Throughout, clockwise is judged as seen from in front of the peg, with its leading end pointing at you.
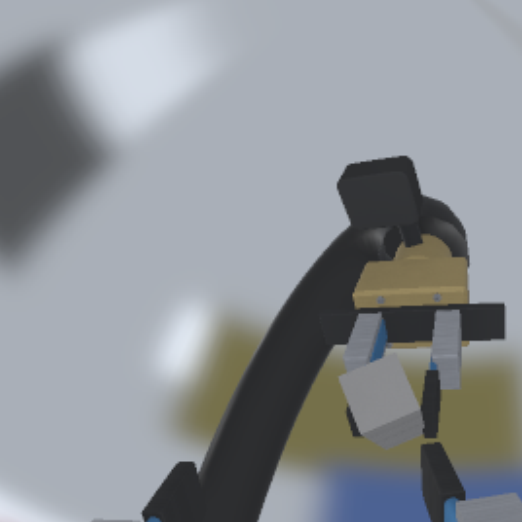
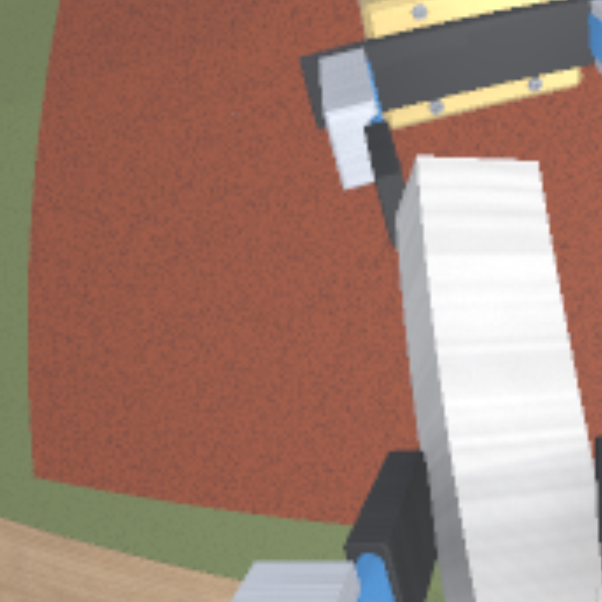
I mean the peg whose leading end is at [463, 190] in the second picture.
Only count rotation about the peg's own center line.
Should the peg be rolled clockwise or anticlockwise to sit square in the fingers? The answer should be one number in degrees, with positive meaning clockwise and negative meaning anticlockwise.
+24
